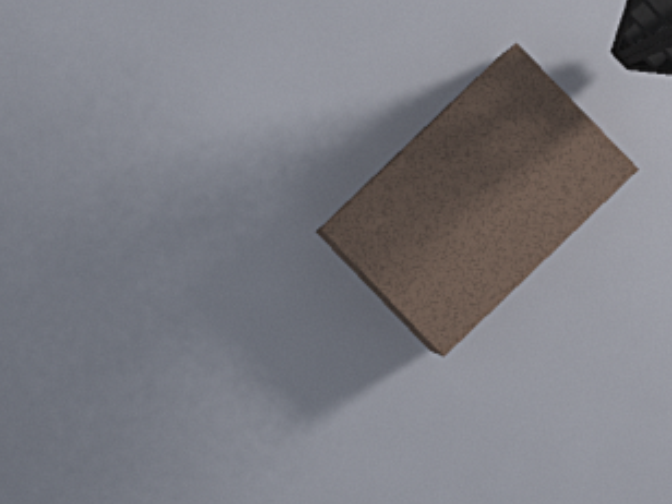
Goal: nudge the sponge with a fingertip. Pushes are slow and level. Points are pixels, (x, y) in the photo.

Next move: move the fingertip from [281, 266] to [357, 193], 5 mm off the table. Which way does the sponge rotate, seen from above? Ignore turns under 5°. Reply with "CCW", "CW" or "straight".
CW
